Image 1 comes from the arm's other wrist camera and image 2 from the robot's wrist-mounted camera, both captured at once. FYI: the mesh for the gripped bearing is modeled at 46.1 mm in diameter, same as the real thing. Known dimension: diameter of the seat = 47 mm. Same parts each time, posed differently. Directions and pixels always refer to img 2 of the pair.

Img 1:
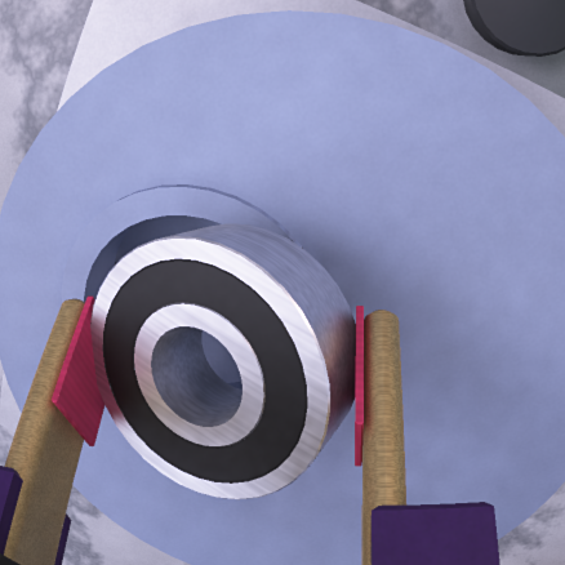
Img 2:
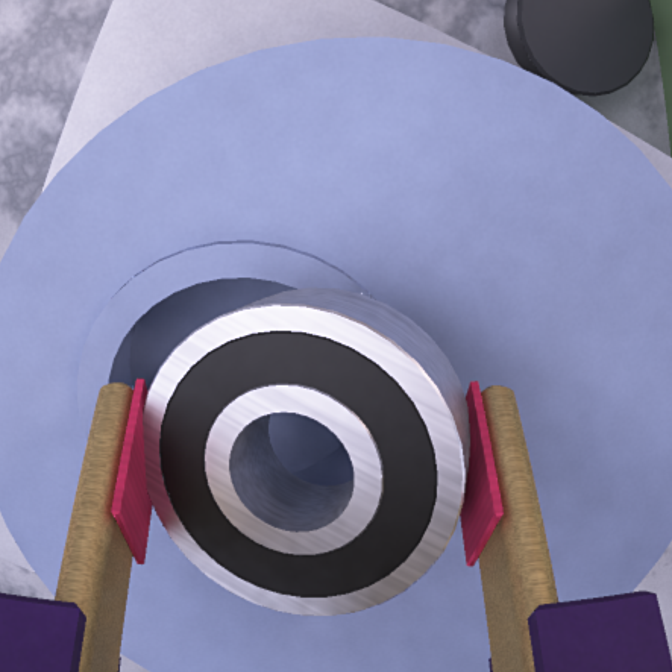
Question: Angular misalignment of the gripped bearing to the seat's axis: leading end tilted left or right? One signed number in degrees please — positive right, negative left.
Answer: +17
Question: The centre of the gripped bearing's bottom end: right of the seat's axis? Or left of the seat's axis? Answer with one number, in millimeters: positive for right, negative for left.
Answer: +13
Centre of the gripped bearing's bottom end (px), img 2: (321,434)
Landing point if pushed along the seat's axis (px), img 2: (320,410)

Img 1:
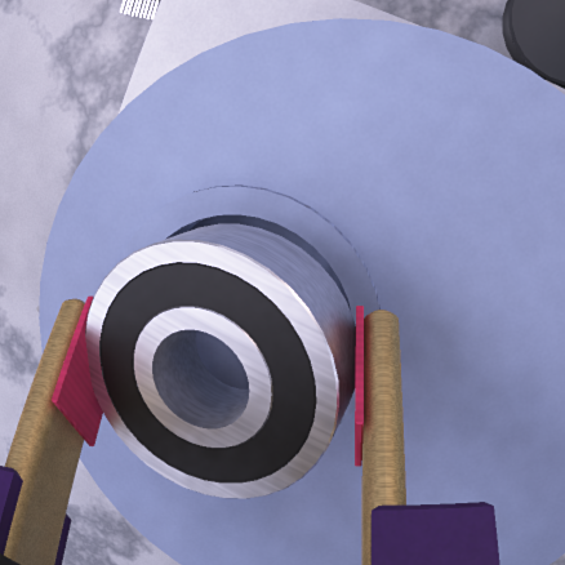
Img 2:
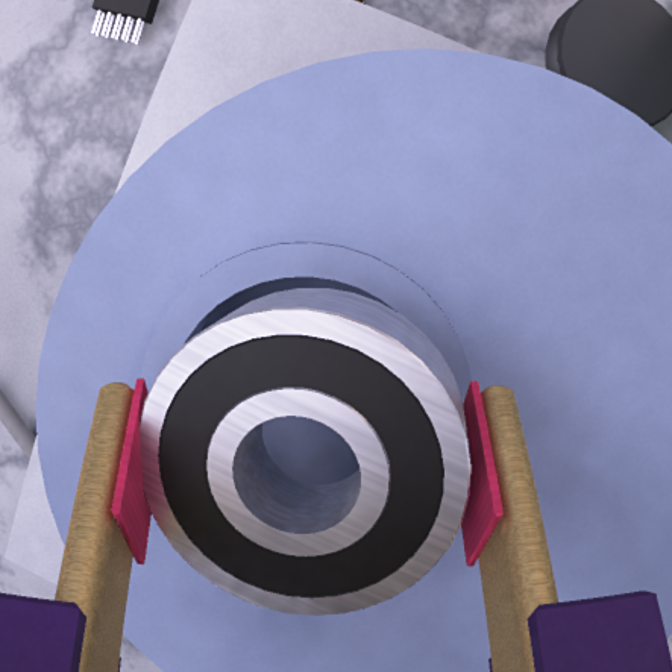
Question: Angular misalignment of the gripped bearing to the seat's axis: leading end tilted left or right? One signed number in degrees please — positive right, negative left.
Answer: +7
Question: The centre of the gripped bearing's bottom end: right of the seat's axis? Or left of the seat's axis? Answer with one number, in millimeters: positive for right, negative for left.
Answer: +3
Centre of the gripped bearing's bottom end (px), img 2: (316,433)
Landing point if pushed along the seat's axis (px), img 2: (319,412)

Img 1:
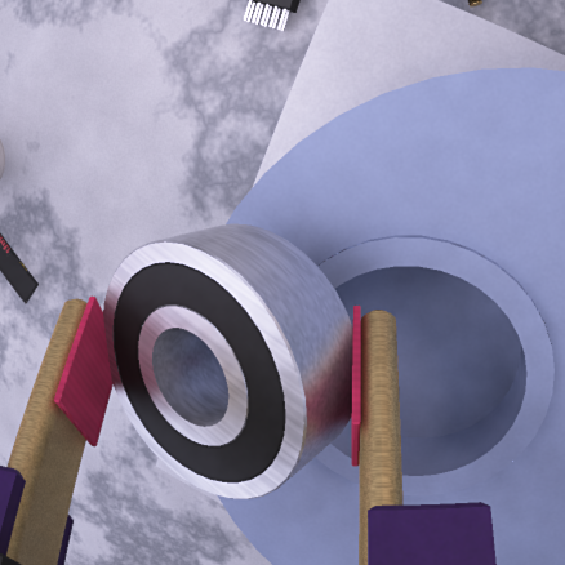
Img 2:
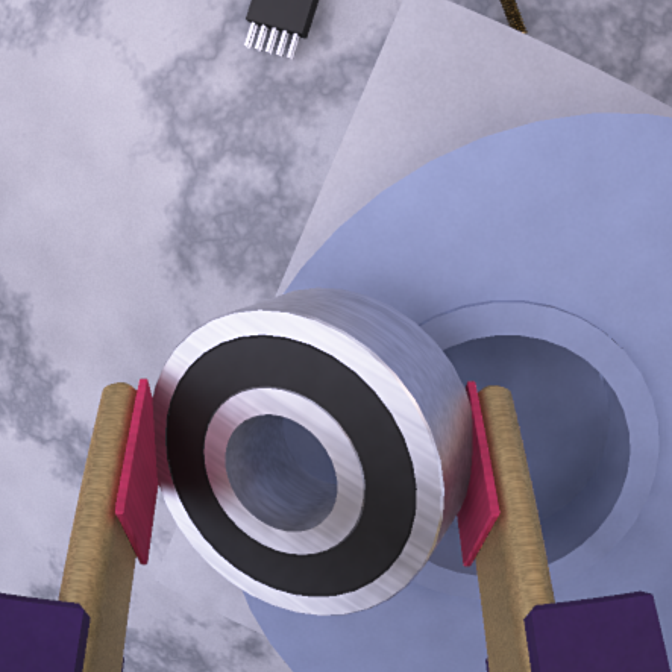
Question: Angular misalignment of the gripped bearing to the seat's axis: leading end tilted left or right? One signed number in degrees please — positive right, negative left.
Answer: +17
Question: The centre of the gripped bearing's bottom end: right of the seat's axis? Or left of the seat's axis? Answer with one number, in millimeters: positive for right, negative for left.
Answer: -28
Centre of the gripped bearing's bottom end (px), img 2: (331,433)
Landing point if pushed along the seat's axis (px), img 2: (343,407)

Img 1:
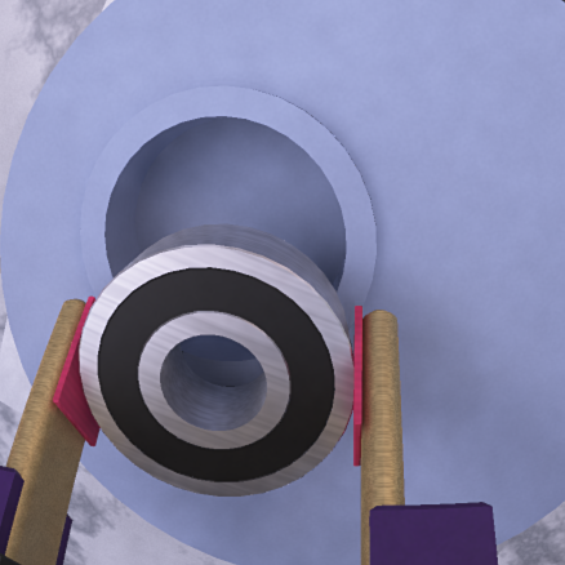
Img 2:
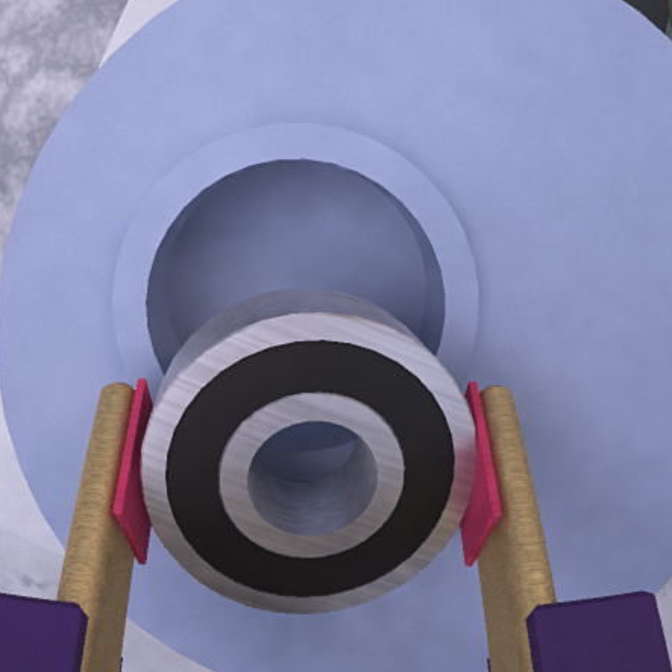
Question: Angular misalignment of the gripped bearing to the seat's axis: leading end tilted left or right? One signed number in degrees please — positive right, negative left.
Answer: -5
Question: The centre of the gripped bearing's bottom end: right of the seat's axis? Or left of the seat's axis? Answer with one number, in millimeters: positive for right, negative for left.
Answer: +1
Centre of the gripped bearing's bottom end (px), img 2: (302,432)
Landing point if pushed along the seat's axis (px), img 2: (301,424)

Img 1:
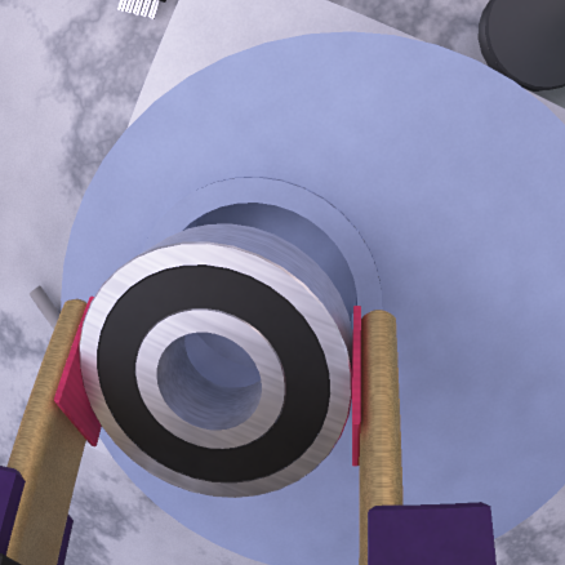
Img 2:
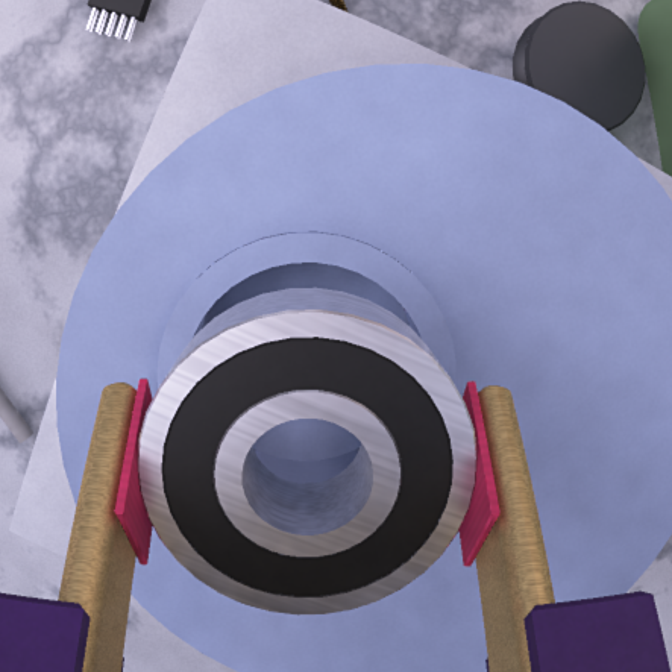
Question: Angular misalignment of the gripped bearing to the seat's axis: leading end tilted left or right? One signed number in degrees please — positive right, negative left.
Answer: 0
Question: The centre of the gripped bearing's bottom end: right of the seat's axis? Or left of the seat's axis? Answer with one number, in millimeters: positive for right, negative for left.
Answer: 0
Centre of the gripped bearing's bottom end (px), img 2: (306,433)
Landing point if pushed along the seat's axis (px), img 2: (305,384)
